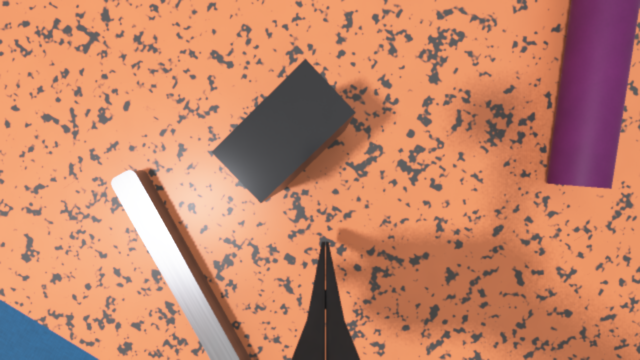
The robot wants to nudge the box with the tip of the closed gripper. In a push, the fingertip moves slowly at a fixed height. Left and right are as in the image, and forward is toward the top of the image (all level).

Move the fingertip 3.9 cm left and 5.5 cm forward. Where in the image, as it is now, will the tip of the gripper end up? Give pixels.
[264, 163]

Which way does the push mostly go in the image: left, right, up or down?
up

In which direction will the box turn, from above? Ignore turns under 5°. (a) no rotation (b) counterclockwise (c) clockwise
c

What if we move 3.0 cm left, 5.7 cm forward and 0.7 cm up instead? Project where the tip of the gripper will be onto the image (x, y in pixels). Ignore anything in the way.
[276, 158]

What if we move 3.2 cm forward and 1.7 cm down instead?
[325, 195]
